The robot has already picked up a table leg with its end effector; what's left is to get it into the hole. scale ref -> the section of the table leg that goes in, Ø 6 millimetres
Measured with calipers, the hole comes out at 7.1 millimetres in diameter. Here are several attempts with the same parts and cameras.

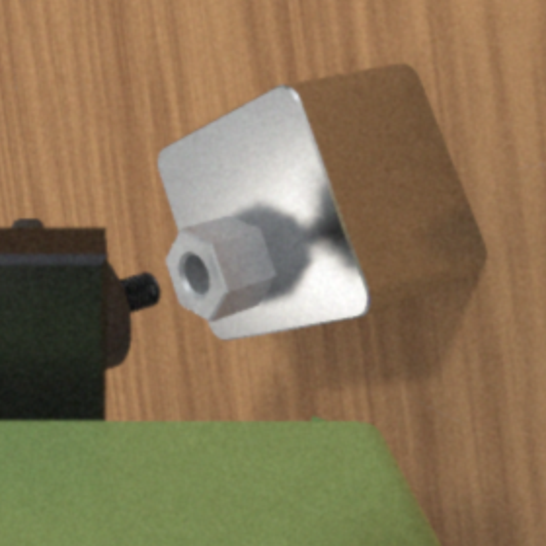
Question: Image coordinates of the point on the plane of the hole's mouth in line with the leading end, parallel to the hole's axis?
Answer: (192, 275)

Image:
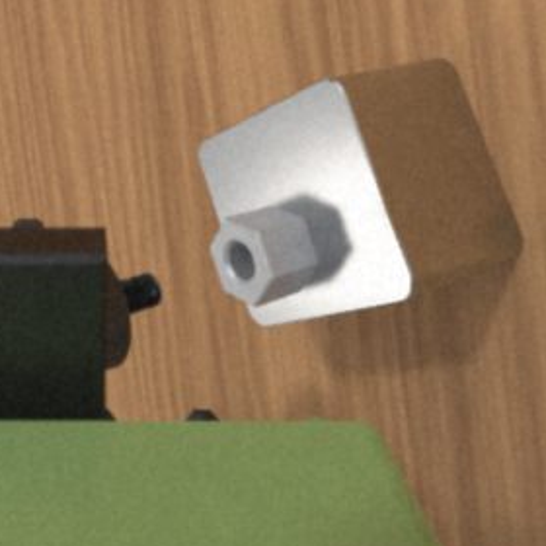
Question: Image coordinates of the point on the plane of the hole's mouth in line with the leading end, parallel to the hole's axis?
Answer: (238, 262)
